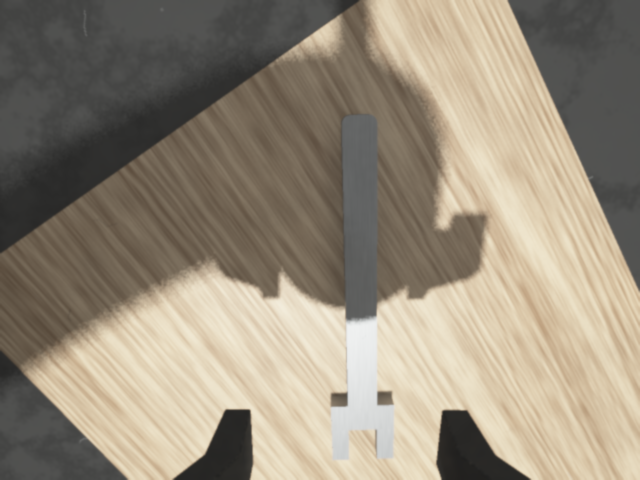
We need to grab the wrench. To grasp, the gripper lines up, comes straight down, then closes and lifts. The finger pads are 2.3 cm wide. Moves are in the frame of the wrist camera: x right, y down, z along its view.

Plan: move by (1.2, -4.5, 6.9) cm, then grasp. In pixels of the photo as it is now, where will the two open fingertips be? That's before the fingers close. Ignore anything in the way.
(297, 284) and (423, 285)

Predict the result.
It's held firmly, and lifts cleanly.

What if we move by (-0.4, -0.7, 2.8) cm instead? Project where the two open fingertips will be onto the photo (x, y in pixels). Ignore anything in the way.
(253, 389) and (410, 390)

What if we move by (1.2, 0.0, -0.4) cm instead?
(286, 442) and (476, 443)

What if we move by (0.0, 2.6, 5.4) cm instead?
(270, 440) and (406, 440)

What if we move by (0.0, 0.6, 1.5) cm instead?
(258, 435) and (427, 436)
